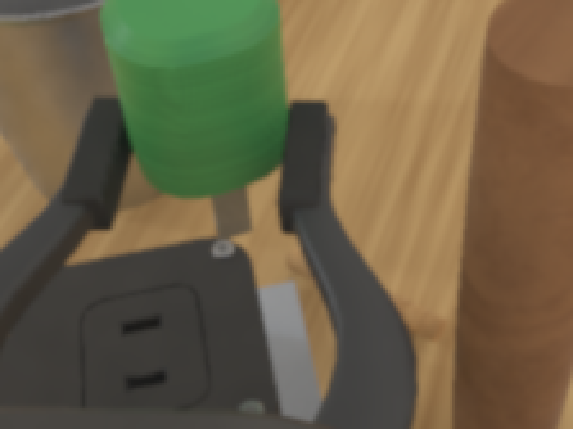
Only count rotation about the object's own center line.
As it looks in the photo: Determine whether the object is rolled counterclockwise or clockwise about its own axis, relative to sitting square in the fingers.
counterclockwise

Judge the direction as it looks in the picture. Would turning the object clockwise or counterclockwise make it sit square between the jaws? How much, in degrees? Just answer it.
26 deg clockwise

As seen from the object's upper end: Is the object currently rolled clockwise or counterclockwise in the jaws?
counterclockwise

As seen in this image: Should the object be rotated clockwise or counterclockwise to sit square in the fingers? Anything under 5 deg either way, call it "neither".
clockwise
